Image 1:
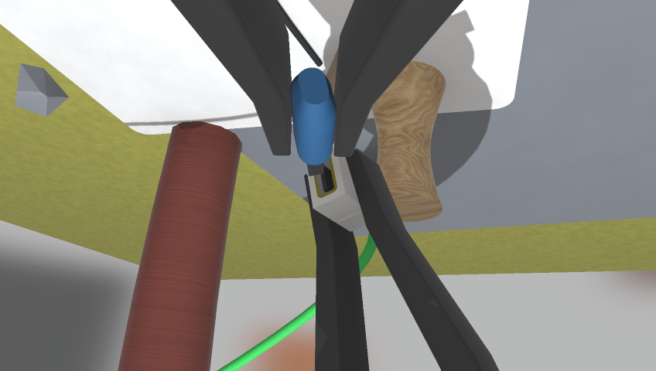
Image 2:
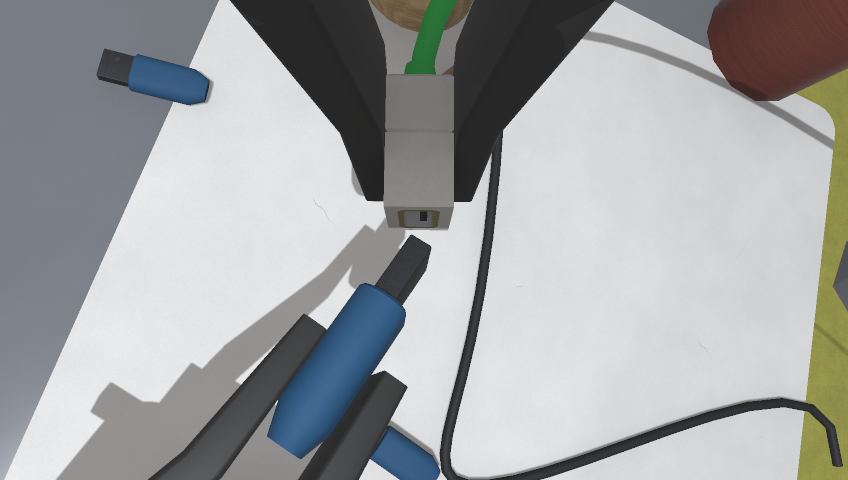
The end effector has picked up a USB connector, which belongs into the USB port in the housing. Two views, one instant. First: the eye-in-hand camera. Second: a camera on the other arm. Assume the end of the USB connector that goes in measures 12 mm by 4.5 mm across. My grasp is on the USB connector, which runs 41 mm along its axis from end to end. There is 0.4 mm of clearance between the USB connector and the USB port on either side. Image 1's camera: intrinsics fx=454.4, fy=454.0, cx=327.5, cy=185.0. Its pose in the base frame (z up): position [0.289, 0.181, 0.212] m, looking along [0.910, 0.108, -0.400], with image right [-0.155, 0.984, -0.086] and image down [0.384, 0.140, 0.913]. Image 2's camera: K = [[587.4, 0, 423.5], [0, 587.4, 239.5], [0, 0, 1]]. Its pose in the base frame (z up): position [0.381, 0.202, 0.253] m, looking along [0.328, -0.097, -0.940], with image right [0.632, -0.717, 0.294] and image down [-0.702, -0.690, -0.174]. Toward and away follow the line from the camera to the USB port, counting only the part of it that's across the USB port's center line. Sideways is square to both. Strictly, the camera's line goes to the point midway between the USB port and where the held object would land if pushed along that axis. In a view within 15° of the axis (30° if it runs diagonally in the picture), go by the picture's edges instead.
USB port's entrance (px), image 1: [324, 175]
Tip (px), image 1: [312, 157]
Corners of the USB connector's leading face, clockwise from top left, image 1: [301, 141], [315, 138], [323, 173], [309, 176]
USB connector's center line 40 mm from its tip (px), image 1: [313, 87]
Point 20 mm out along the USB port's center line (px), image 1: [285, 146]
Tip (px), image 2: [419, 252]
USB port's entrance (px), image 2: [418, 219]
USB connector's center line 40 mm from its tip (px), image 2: [287, 443]
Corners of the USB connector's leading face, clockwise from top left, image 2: [411, 233], [432, 246], [426, 270], [407, 258]
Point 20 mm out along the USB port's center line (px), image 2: [417, 330]
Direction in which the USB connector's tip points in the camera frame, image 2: [0.53, -0.76, 0.38]
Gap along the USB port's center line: 5.4 mm
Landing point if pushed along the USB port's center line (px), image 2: [419, 224]
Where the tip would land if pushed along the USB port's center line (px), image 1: [321, 164]
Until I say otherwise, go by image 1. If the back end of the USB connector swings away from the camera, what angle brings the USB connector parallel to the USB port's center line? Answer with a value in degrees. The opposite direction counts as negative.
30.3
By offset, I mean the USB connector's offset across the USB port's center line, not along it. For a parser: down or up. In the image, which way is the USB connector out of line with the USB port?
up
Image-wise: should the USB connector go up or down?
Down
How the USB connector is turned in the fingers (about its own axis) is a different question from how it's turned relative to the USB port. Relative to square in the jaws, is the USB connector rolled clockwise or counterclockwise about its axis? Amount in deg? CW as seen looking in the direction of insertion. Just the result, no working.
Counterclockwise, 12.5°
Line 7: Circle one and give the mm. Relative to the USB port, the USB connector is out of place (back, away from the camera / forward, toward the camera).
Back, away from the camera, 3.4 mm
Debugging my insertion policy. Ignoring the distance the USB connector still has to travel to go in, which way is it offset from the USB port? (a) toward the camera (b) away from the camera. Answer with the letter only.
b
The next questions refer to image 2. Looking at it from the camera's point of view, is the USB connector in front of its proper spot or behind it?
behind
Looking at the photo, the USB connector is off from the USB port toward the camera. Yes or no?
No
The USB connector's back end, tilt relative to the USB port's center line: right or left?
Left
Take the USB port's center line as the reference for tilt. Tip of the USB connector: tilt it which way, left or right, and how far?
31.6° to the left
